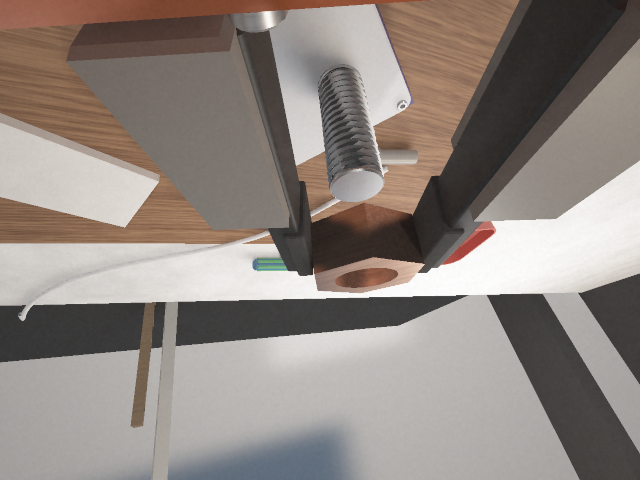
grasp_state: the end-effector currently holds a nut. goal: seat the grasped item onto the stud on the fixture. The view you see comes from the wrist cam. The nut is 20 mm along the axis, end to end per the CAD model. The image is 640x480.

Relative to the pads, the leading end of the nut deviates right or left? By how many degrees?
Left, 4.3 deg

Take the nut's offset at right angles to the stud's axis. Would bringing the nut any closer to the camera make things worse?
No

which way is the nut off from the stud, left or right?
left

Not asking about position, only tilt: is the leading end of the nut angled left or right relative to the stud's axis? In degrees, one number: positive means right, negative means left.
0.0

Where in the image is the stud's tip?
[357, 187]

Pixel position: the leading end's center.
[358, 231]

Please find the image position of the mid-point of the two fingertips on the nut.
[360, 251]

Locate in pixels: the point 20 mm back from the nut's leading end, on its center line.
[365, 277]

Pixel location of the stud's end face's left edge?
[332, 192]

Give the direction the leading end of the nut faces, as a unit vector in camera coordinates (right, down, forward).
[-0.08, -0.90, 0.43]

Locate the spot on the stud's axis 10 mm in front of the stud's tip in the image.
[360, 208]

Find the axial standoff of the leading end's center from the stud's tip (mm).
17.6 mm

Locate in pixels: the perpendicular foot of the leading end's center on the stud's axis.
[363, 224]

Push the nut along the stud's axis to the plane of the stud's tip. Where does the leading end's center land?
[352, 196]

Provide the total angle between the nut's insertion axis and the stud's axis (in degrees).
0.0 deg
